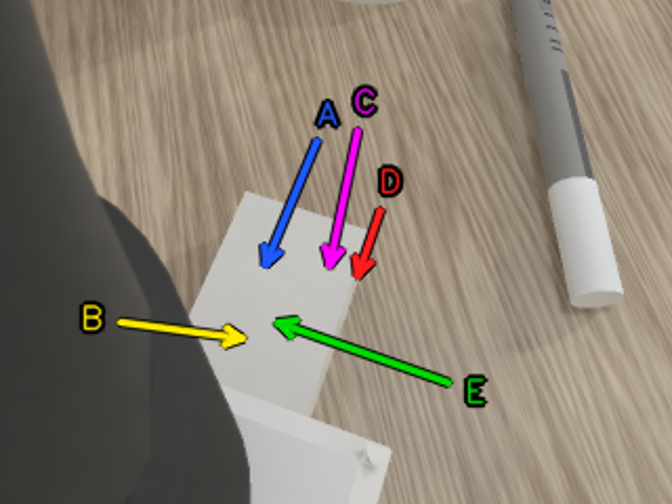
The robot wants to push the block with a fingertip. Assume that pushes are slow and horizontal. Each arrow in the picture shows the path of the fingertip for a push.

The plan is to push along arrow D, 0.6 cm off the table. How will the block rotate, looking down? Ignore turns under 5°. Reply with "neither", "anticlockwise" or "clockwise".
clockwise

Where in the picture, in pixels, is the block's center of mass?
(271, 316)

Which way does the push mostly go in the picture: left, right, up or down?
down

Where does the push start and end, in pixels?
From (380, 210) to (357, 275)
